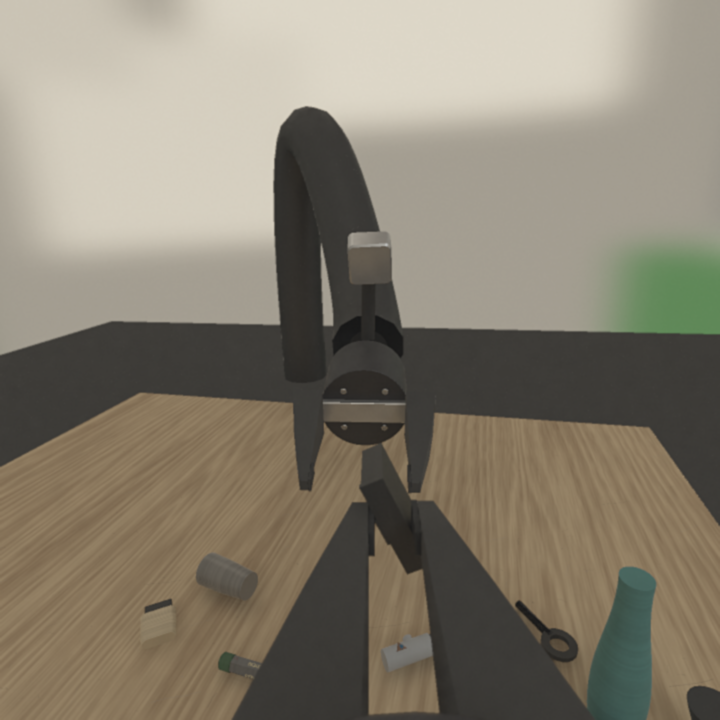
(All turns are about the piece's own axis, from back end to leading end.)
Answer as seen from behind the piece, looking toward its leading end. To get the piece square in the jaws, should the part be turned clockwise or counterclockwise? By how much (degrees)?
clockwise, 23°

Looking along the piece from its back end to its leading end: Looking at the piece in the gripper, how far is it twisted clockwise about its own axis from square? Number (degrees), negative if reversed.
-23

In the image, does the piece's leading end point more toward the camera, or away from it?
away

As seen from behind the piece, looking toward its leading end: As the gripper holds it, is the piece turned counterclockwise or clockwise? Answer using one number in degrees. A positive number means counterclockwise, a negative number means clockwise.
+23

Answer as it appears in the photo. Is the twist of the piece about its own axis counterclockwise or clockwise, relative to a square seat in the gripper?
counterclockwise
